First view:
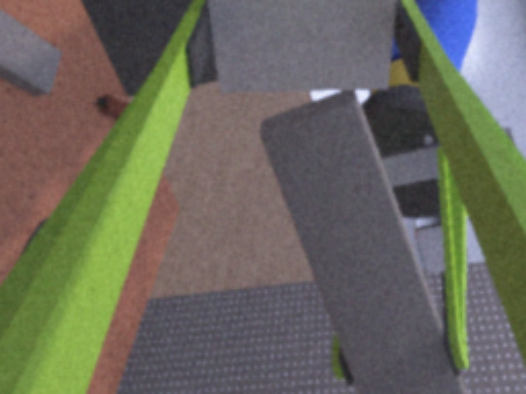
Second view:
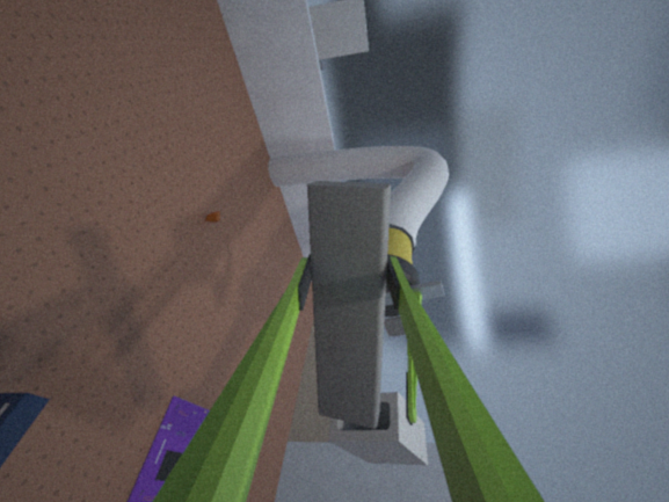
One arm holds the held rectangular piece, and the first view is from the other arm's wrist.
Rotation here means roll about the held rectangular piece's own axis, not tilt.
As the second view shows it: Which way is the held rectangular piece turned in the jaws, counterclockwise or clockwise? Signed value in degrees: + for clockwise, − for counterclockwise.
15
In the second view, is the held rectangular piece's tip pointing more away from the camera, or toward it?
away
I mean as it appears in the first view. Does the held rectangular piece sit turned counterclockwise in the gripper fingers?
yes
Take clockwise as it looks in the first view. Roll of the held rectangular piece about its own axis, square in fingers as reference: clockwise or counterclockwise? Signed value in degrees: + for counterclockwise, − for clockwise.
15
